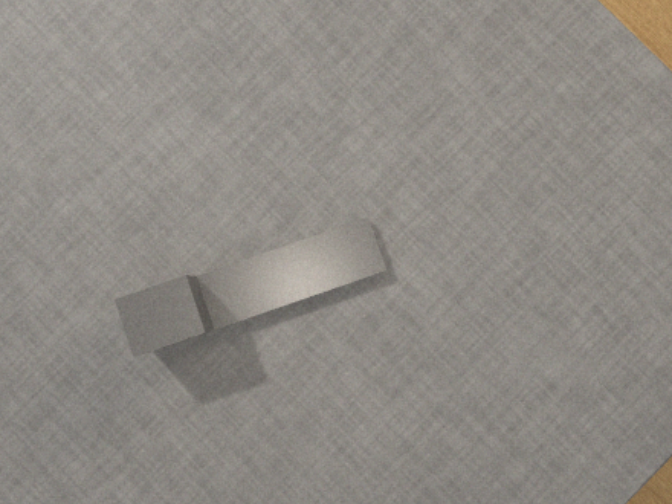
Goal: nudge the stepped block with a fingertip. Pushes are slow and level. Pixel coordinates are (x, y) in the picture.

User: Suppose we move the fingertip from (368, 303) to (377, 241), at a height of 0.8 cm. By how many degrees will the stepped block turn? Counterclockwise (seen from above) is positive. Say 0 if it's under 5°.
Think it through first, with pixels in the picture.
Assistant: In the picture, it goes mostly up.
The center of mass is at (216, 298).
The push's line passes right of the center of mass.
Pushing up, right of the center of mass, turns it counterclockwise.
Answer: 11
